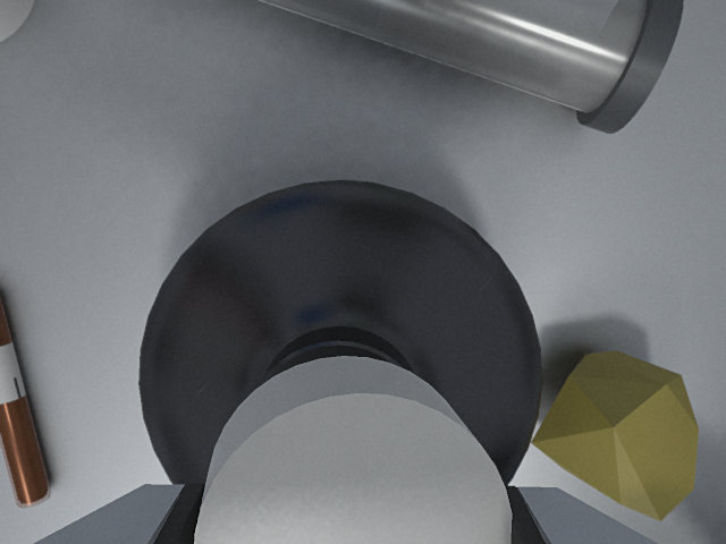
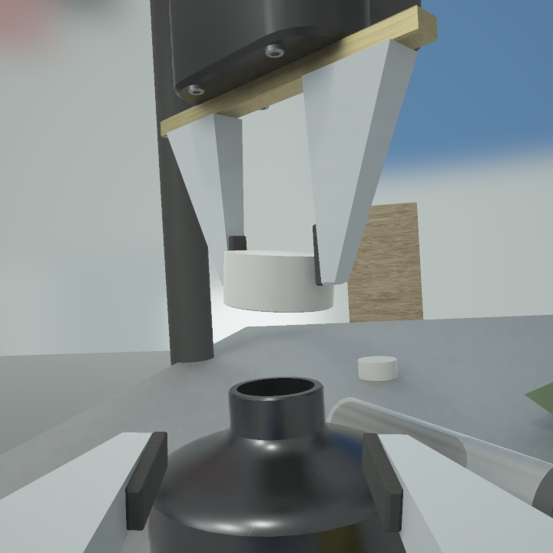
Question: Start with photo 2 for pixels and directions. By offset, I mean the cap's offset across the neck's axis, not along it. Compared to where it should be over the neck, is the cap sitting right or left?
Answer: right
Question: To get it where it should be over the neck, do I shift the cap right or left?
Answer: left
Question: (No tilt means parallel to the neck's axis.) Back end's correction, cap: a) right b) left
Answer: b
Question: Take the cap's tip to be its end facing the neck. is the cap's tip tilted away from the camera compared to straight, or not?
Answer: yes
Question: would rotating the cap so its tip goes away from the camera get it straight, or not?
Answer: no
